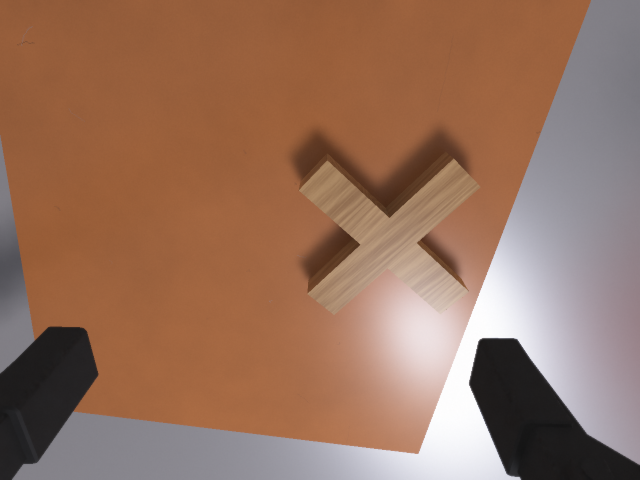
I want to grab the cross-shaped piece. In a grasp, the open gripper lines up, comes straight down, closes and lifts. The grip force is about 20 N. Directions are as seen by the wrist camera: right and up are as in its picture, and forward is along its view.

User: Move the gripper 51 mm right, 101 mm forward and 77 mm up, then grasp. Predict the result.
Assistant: It slips out as the fingers close.
